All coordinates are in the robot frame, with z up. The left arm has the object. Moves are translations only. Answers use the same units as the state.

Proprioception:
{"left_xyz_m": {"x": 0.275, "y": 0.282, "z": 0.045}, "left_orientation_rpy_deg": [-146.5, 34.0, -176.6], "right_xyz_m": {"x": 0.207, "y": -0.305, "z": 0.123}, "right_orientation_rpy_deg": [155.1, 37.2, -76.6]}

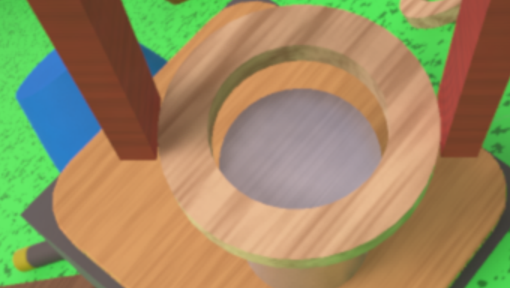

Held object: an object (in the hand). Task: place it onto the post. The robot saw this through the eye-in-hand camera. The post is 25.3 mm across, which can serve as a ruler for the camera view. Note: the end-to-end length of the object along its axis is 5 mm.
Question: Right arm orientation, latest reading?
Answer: [155.1, 37.2, -76.6]
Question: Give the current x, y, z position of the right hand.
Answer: {"x": 0.207, "y": -0.305, "z": 0.123}
